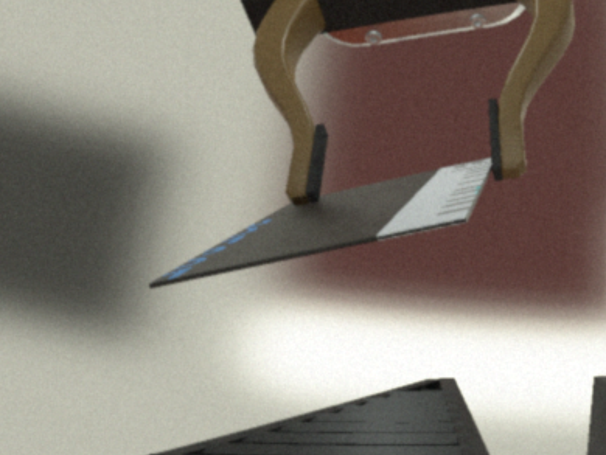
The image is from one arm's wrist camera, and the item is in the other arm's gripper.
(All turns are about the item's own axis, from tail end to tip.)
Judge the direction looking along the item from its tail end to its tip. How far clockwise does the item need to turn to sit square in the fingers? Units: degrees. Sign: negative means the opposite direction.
-5
